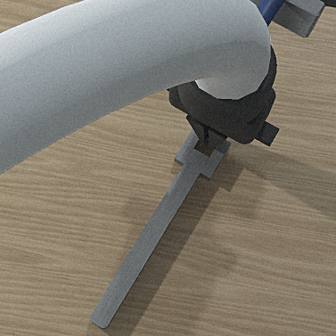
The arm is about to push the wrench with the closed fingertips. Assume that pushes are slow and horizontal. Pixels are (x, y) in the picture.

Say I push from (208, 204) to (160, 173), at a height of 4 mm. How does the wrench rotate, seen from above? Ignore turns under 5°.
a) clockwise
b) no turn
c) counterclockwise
c
